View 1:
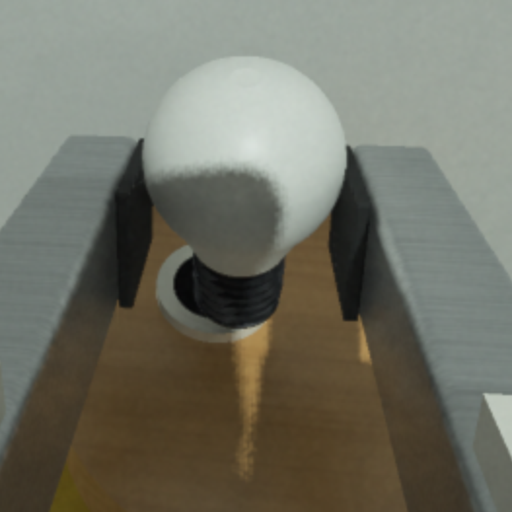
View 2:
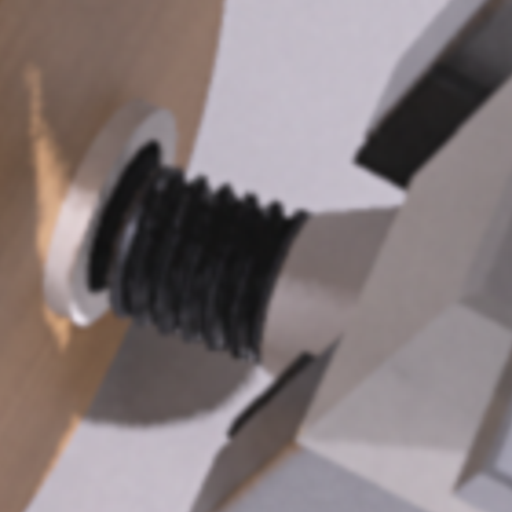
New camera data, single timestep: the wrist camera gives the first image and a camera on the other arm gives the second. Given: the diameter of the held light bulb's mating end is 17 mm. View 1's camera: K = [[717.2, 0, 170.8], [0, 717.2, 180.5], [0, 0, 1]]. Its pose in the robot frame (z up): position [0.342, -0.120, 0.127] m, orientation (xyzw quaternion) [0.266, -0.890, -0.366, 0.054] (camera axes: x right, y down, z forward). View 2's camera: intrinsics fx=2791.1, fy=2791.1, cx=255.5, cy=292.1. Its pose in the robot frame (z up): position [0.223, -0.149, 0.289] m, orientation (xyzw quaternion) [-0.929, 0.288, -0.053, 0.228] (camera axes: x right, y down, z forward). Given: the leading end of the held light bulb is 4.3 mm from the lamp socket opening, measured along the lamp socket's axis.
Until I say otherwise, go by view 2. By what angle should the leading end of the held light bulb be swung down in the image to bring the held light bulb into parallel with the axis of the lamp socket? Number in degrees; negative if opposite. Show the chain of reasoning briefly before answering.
Leading end at (139, 240)
20 mm back along its center line: (322, 302)
If it were straight, that would be at (318, 314)
The difference has a component of 13.2 px up in the image
At about 10.04 px/mm, that's 13.2 / 10.04 = 1.3 mm
Its rear end leans asin(1.3 / 20) = 4° that way, so its leading end points down in the image
Answer: -4
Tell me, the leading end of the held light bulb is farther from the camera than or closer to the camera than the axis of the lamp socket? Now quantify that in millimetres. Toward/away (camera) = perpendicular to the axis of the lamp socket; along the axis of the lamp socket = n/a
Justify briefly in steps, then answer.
View 2: leading end at (139, 240), lamp socket at (124, 217)
View 1: leading end at (237, 294), lamp socket at (215, 284)
Let g be the gap along the axis, d the offset away from view 2's camera, and s the offset downward in view 2
s ≈ 1.6 mm
In view 2 it looks 2.3 mm out along the axis: 0.96 g + 0.28 d = 2.3
In view 1 it looks -1.5 mm out along the axis: 0.63 g + 0.71 d + 0.33 s = -1.5
Solving: g = 4.4 mm, d = -6.7 mm
Answer: 6.7 mm closer
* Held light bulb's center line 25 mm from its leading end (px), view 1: (240, 207)
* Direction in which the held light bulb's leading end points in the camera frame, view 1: [0.04, 0.70, 0.71]
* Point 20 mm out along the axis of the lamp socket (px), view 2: (298, 289)
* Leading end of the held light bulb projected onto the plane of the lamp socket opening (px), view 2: (102, 224)
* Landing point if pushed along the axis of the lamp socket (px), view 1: (235, 307)
